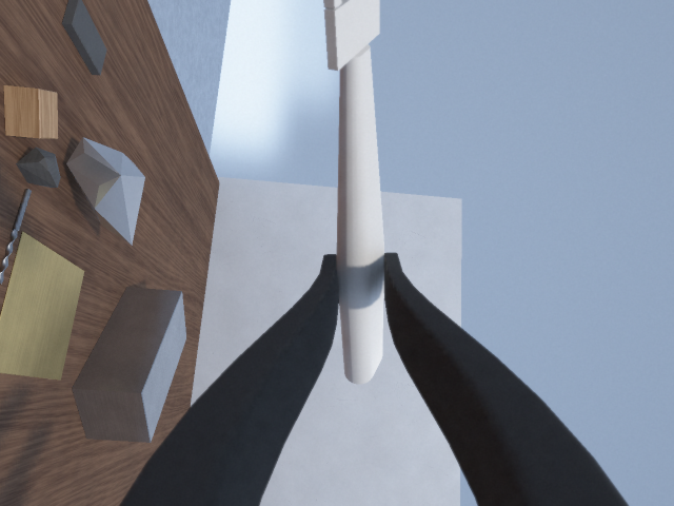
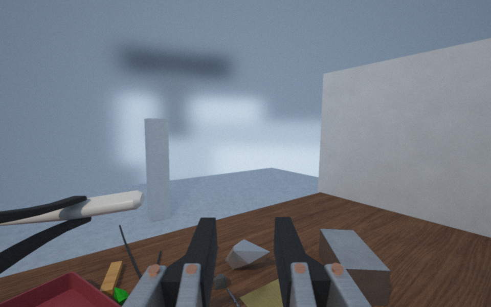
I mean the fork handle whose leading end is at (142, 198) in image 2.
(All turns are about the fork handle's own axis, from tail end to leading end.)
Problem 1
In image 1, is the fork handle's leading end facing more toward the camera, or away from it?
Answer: Away
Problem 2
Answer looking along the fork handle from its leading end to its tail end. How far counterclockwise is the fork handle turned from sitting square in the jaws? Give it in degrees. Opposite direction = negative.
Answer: 26
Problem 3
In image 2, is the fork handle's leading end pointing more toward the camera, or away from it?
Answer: Toward
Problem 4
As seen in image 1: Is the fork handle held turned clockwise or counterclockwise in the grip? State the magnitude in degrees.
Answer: 26° clockwise
